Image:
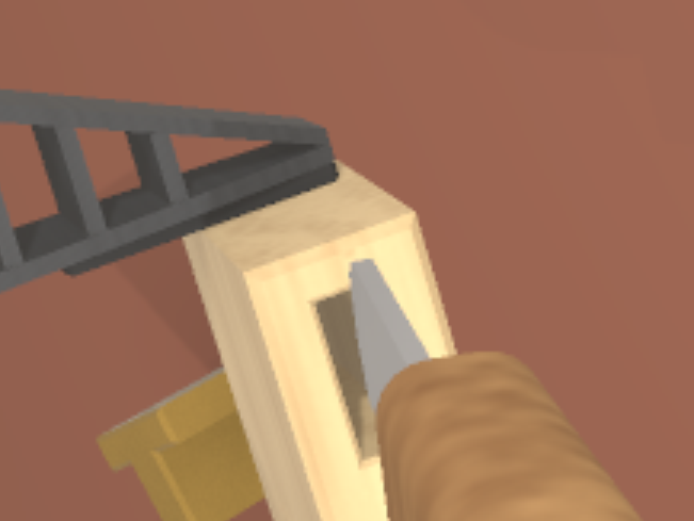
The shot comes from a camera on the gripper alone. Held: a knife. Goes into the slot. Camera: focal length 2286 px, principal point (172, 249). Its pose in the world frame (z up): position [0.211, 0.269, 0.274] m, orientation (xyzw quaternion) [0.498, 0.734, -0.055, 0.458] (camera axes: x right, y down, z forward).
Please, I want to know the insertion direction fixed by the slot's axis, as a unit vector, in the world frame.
[0.45, -0.75, -0.49]

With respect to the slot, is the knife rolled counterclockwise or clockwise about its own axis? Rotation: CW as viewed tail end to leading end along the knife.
Clockwise

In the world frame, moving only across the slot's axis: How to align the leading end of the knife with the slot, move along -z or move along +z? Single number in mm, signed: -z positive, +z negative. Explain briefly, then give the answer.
Move right ≈ 2.5 mm, along [0.00, 0.55, -0.84]
Move down in the image ≈ 7.2 mm, along [0.89, 0.37, 0.25]
z: 2.5 × -0.84 + 7.2 × 0.25 = -0.3 mm
So: +0.3

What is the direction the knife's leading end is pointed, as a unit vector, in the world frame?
[0.44, -0.66, -0.61]

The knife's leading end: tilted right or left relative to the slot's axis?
Right

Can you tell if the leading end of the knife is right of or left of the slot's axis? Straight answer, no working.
Left

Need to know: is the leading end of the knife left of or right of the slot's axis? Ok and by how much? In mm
2.5 mm left

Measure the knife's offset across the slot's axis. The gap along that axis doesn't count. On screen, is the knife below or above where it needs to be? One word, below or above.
above

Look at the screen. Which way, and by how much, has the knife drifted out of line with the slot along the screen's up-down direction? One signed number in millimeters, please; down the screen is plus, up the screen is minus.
-7.2 mm

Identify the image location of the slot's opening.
(368, 373)

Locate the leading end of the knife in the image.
(358, 306)

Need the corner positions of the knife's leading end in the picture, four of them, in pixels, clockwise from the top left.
(348, 274), (359, 273), (367, 336), (357, 338)

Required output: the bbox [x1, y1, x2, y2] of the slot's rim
[315, 283, 419, 462]

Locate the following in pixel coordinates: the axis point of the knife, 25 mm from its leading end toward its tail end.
(401, 390)

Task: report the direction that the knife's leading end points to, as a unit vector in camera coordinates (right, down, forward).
[-0.04, -0.21, 0.98]

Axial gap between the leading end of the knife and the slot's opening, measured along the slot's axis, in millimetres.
5.3 mm

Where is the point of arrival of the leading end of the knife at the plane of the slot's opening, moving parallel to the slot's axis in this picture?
(341, 291)
